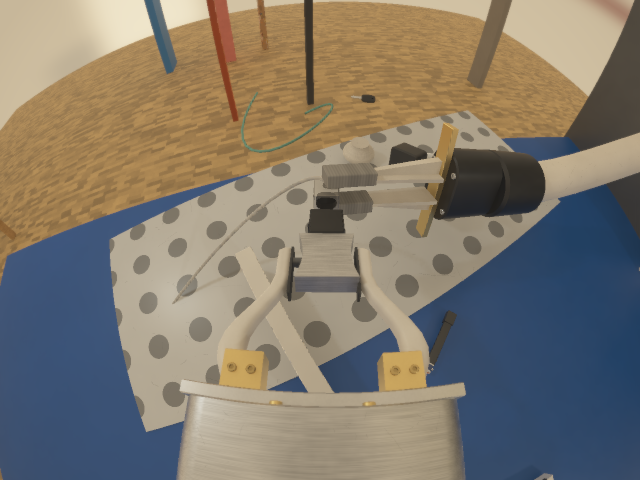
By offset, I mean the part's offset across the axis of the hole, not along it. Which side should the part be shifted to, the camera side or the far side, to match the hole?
The camera side, 2.2 mm.

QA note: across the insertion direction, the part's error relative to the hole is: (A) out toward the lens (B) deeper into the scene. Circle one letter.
B

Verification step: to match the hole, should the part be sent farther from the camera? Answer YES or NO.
NO

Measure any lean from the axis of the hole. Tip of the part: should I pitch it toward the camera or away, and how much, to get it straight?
Toward, 3.8°
